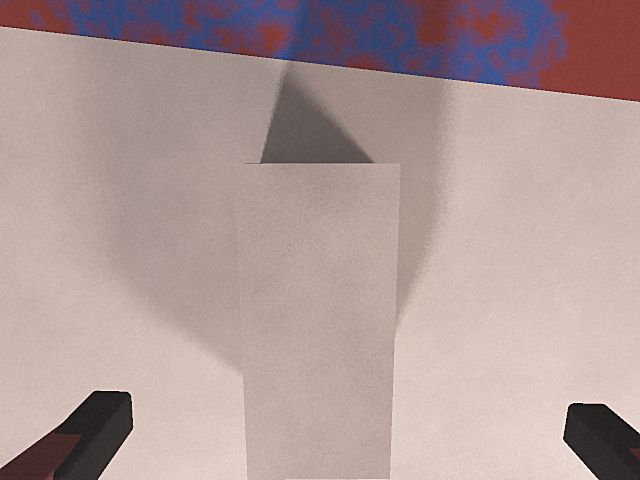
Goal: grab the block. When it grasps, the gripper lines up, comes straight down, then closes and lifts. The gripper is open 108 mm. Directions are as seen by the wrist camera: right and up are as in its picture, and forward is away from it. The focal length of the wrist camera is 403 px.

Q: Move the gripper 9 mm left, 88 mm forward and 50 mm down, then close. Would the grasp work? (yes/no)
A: no

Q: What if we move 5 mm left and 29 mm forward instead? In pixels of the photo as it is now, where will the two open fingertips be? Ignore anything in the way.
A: (160, 372) and (494, 381)

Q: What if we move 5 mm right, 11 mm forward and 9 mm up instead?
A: (169, 361) and (558, 371)

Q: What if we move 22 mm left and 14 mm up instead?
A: (44, 355) and (476, 366)
